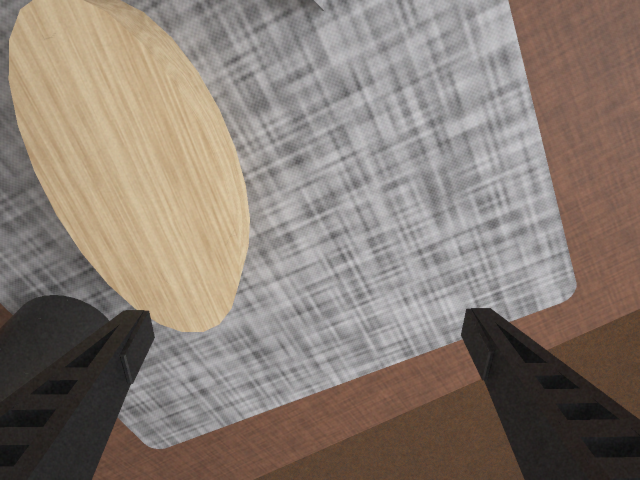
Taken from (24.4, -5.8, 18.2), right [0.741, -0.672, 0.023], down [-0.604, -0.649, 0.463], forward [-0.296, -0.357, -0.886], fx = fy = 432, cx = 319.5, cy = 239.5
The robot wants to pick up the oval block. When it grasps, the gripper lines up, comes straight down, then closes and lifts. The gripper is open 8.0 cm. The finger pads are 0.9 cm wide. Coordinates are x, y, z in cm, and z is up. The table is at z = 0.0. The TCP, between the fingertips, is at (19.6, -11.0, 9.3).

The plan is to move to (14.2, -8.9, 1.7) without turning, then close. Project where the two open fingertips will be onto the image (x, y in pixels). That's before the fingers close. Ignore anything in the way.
(91, 253) and (278, 252)

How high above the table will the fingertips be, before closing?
1.7 cm

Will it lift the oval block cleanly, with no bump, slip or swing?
Yes

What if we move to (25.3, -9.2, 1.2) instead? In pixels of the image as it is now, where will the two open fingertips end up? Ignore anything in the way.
(281, 70) and (496, 72)

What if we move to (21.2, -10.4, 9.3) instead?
(176, 274) and (506, 272)

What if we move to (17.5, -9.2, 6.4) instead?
(94, 267) and (348, 266)

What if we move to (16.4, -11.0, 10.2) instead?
(66, 413) and (374, 409)

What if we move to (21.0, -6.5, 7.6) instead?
(62, 142) and (390, 143)

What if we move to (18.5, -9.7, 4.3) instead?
(148, 230) and (373, 229)
